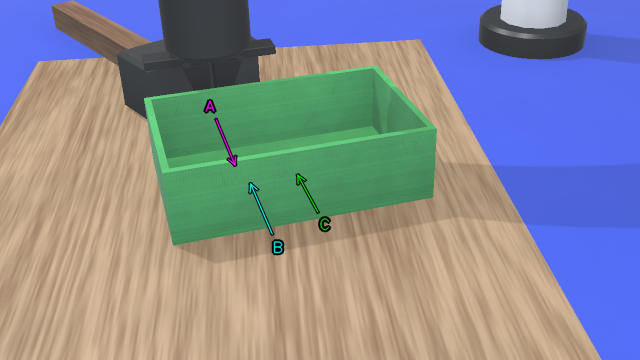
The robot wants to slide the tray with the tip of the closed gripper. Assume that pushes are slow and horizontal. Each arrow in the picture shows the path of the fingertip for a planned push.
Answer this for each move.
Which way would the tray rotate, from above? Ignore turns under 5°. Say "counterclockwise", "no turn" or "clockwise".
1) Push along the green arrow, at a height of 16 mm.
no turn
